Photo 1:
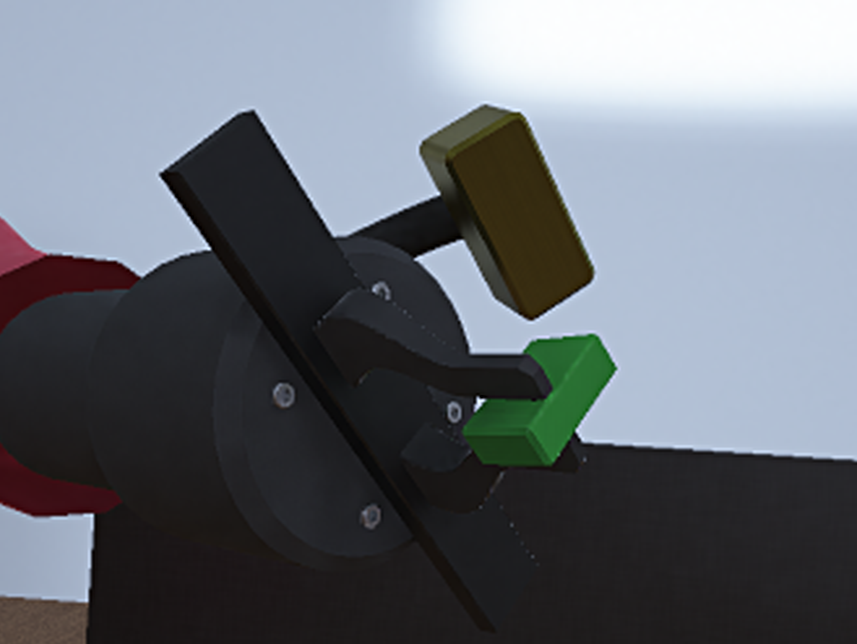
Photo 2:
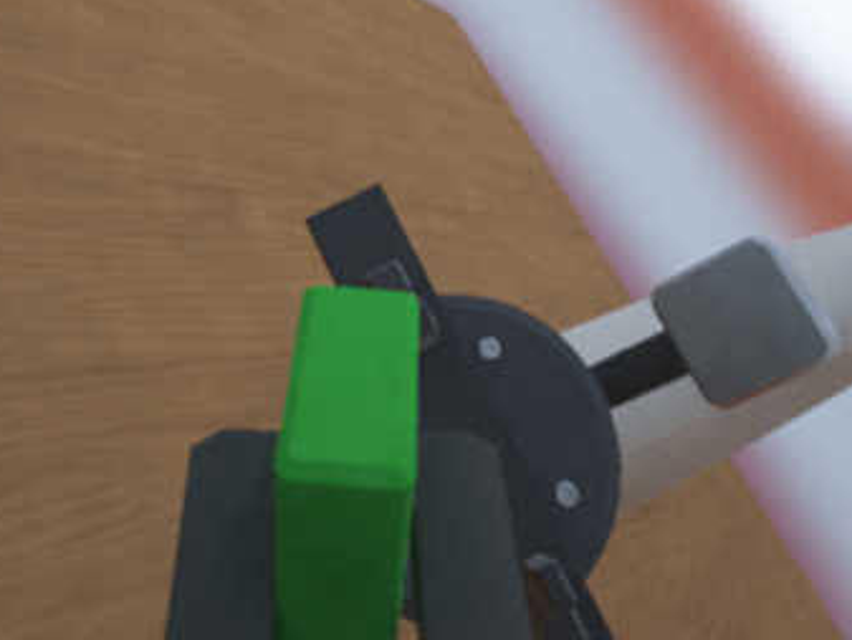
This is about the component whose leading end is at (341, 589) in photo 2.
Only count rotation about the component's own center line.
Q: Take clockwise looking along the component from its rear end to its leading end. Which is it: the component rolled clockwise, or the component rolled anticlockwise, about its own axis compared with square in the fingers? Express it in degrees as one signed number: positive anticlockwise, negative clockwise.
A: -5
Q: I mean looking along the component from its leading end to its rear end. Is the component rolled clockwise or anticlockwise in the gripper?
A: Anticlockwise
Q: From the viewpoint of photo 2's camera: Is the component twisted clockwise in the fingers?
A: Yes
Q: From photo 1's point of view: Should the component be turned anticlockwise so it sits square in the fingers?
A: No
